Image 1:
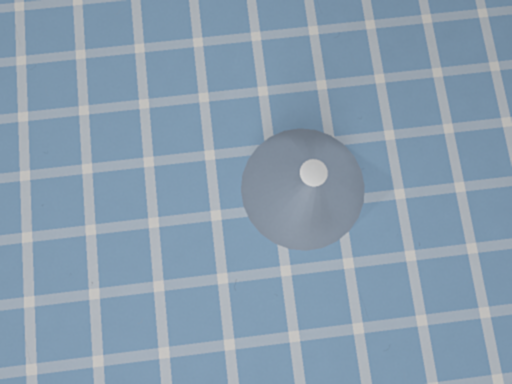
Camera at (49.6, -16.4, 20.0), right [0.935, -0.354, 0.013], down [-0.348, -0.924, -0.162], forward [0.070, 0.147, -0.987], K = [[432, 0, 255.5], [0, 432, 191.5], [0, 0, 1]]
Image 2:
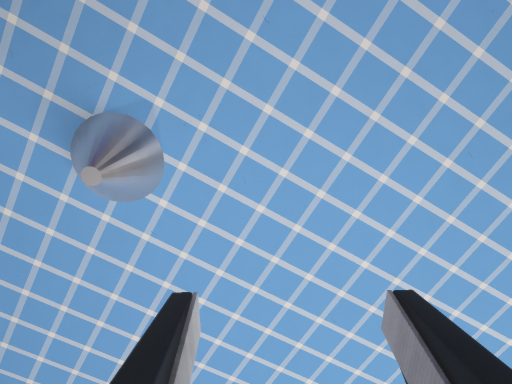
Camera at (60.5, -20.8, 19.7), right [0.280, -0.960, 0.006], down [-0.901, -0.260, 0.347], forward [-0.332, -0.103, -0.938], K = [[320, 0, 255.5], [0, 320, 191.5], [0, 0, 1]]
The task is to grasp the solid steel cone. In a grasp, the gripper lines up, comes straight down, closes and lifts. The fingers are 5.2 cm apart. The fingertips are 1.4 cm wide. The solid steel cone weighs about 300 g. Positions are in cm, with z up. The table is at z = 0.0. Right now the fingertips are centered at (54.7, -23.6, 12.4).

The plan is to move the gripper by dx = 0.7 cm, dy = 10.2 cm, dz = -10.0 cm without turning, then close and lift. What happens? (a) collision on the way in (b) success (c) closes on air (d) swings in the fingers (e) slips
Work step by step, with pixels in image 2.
Open fingertips: (46, 128) and (143, 127)
Their height above the table: 2.3 cm
Way in: clear.
Between the pads: nothing. They close 0.3 cm to the side of it.
Answer: c
